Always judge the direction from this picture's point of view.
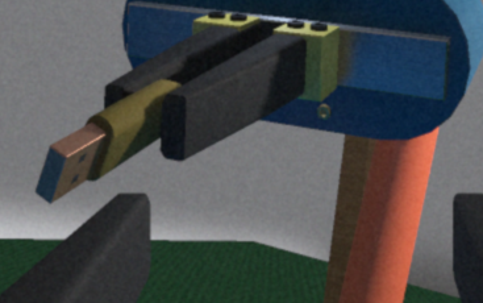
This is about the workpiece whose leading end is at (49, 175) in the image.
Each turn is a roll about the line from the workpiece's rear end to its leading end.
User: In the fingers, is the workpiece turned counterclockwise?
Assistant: No
